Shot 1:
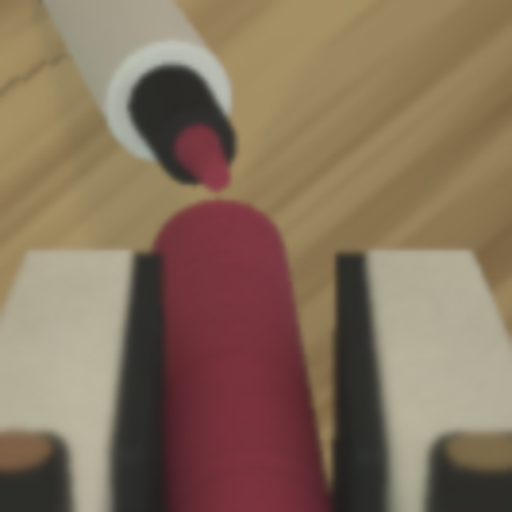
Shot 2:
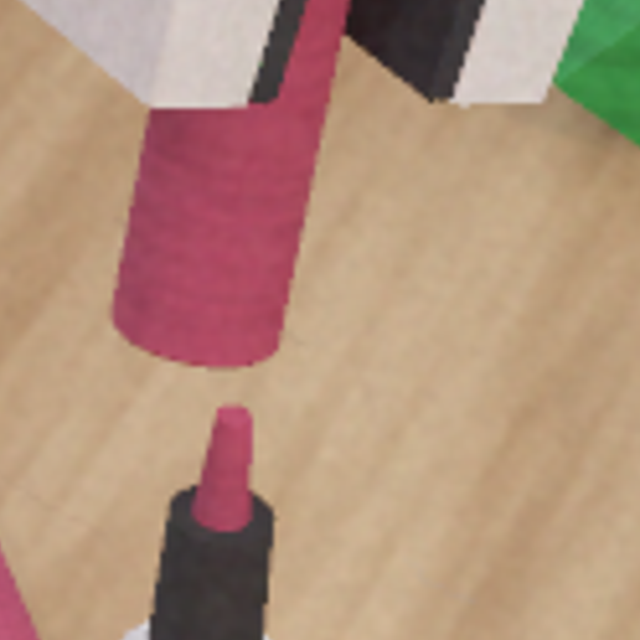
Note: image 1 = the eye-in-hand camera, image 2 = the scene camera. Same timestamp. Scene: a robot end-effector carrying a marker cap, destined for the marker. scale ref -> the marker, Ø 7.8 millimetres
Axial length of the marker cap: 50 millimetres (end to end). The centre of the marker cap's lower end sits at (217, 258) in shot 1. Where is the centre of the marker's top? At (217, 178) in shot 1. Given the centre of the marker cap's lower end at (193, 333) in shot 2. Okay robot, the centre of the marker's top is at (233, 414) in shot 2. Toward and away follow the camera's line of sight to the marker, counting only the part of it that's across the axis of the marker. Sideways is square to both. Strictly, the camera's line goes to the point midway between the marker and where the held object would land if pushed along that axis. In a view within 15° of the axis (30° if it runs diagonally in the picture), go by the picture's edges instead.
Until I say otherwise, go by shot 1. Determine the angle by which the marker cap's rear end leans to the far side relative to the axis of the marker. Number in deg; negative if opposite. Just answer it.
1
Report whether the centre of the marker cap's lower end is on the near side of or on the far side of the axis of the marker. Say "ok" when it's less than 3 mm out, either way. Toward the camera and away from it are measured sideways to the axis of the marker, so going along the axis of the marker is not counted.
Far side
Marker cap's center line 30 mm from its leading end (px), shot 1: (242, 462)
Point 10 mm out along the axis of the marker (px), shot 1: (245, 222)
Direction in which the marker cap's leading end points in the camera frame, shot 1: [-0.06, -0.45, 0.89]
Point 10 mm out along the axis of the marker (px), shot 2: (250, 285)
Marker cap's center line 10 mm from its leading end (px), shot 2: (221, 193)
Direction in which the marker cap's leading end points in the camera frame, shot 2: [-0.16, 0.90, 0.41]
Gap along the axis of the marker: 2.5 mm
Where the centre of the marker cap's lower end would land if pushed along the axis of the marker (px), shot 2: (190, 365)
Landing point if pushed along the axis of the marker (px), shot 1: (211, 247)
